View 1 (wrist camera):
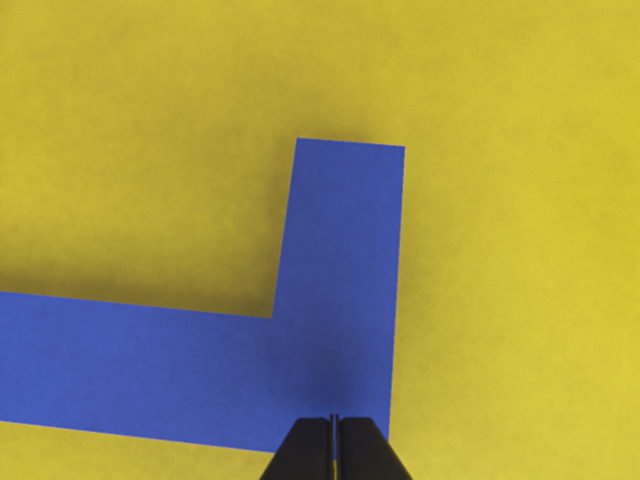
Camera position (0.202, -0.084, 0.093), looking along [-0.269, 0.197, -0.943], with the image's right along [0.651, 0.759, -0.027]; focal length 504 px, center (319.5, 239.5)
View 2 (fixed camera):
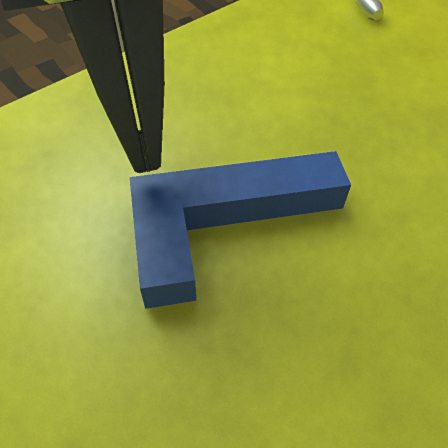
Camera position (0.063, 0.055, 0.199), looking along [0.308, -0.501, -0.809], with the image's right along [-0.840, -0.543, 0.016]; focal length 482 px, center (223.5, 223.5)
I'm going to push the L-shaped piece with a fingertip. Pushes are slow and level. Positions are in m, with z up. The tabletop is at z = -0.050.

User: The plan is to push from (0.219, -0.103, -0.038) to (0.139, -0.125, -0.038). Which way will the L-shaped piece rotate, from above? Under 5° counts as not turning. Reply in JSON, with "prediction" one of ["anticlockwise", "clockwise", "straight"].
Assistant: {"prediction": "clockwise"}
